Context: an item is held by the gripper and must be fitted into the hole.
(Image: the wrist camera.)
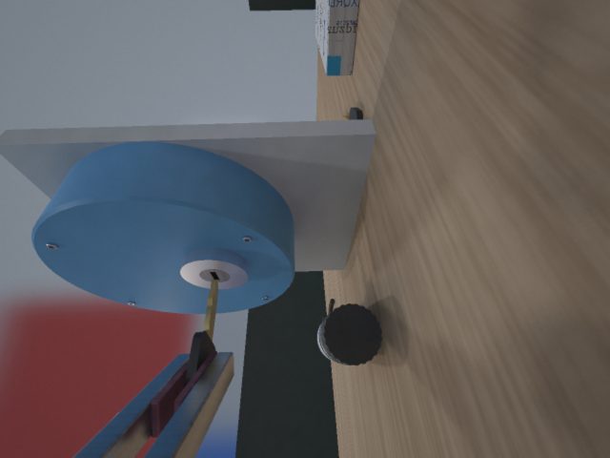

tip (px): (214, 281)
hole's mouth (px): (214, 276)
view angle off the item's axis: 56 deg
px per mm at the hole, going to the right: 2.2
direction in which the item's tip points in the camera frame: [-0.11, -0.71, 0.70]
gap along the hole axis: 0.003 m
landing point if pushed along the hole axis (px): (215, 274)
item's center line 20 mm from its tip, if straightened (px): (207, 323)
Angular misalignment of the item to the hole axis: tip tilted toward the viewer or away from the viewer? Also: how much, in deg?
10 deg away
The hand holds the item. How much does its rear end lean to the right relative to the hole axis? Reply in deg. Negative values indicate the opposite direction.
1
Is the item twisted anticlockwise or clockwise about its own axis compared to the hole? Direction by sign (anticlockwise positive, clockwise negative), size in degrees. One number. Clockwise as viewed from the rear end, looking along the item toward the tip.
0
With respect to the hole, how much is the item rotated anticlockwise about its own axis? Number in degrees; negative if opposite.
0
